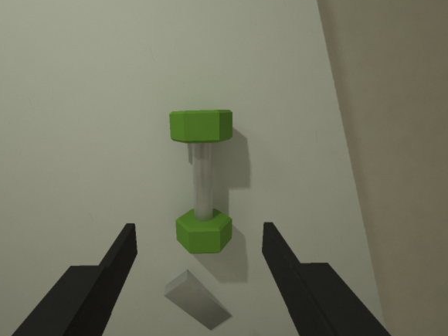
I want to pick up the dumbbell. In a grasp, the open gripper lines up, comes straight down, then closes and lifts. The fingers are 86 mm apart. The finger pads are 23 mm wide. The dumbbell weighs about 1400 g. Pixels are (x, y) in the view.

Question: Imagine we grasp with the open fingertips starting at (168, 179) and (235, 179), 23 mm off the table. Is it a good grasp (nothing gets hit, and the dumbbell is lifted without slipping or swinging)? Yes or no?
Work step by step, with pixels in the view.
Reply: Way in: clear.
The fingers overlap it by 21 mm from their tips.
Width at the pads: 24 mm
Once gripped, the pads press on it head-on.
Weight: about 1400 g
Center of mass: (202, 180), 1 mm horizontally from the middle of where it's gripped
The pads can hold that.
Answer: Yes
